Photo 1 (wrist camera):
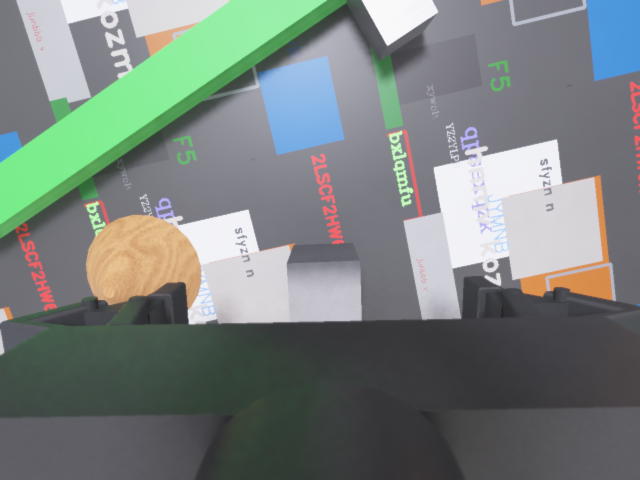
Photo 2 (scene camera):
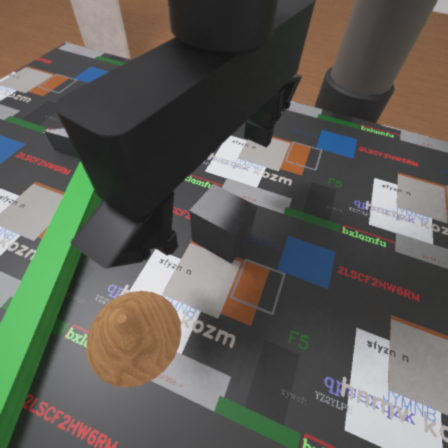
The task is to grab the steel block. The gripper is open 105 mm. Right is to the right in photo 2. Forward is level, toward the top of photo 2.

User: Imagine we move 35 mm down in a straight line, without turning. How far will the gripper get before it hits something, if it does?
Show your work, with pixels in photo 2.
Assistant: Path of the gripper's tip: (216, 183) to (215, 214)
Height above the table: 63 mm to 29 mm
Nothing is in the way.
Answer: All the way
